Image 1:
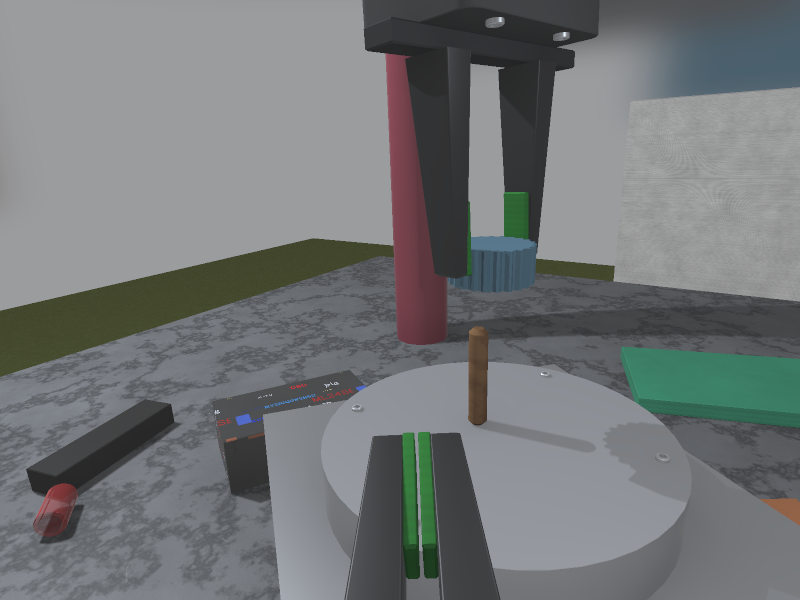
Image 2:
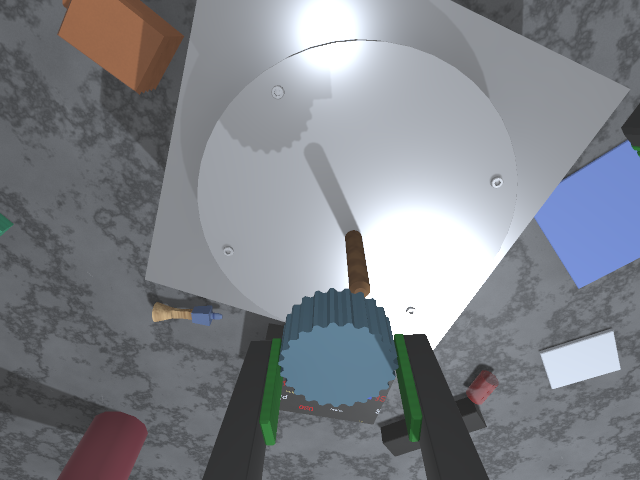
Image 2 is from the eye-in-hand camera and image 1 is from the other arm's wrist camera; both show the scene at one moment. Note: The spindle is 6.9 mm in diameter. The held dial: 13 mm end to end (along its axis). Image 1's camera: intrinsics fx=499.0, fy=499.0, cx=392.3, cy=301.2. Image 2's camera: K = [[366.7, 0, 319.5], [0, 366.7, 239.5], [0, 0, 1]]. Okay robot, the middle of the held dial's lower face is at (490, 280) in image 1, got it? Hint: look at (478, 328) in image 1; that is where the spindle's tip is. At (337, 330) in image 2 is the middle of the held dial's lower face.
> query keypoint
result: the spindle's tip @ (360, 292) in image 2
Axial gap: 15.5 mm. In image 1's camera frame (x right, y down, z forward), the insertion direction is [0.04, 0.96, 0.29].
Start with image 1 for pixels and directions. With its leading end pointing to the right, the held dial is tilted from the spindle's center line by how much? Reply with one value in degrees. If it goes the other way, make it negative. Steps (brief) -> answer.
Leading end at (490, 280)
10 mm back along its center line: (491, 253)
If it were straight, that would be at (491, 253)
The difference has a component of 0.1 px to the right
At about 2.91 px/mm, that's 0.1 / 2.91 = 0.0 mm
Its tail end leans asin(0.0 / 10) = 0° that way
Answer: 0

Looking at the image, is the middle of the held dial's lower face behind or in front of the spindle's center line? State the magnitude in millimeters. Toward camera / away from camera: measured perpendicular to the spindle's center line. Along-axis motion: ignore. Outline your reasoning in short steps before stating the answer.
Image 1: leading end at (490, 280), spindle at (478, 328)
Image 2: leading end at (337, 330), spindle at (360, 292)
Let g be the gap along the axis, d the offset away from image 1's camera, and s the offset to the right in image 1
s ≈ 4.0 mm
In image 1 it looks 16.9 mm out along the axis: 0.94 g + 0.34 d = 16.9
In image 2 it looks -7.9 mm across the axis (right is positive): -0.84 d - 0.55 s = -7.9
Solving: g = 15.5 mm, d = 6.8 mm
Answer: behind, 6.8 mm
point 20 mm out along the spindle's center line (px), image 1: (479, 273)
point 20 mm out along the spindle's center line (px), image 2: (366, 338)
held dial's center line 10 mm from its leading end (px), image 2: (337, 357)
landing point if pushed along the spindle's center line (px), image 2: (336, 296)
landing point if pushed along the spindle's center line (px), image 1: (489, 322)

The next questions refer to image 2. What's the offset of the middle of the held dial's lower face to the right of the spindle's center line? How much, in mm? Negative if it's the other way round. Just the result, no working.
-7.9

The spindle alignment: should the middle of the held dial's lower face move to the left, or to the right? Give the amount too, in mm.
right, 7.9 mm
